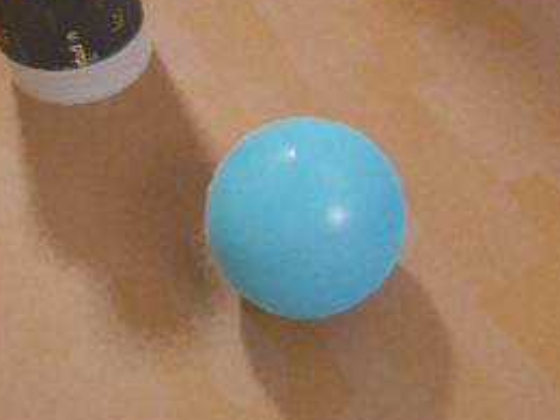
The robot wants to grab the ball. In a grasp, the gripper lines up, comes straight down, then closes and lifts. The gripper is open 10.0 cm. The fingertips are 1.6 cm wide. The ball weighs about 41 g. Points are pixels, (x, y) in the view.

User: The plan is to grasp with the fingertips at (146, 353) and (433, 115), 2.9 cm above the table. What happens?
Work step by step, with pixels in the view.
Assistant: Way in: clear.
The fingers overlap it by 2.2 cm from their tips.
Width at the pads: 5.0 cm
Once gripped, the pads press on it about 10° from head-on.
Weight: about 41 g
Center of mass: (305, 217), 0.3 cm horizontally from the middle of where it's gripped
The pads can hold that.
Answer: It's held firmly, and lifts cleanly.
